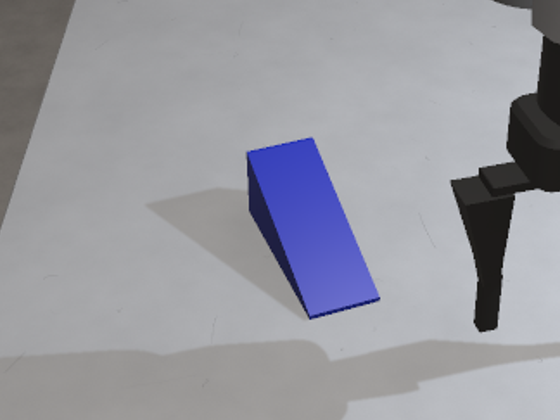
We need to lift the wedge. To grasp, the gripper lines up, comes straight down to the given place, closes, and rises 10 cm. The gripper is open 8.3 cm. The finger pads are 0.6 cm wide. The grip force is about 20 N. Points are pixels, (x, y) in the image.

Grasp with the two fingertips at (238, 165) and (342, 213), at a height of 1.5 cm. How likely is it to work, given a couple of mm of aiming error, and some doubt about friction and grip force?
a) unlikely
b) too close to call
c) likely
a
